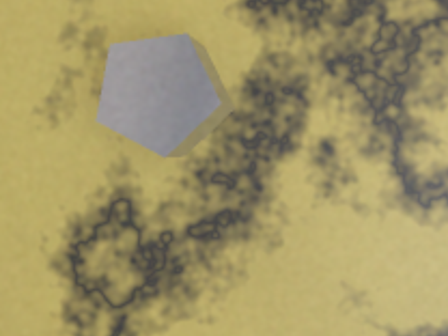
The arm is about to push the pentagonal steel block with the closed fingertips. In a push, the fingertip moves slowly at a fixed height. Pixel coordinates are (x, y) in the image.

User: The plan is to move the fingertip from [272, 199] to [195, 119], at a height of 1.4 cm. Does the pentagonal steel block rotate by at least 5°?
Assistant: No
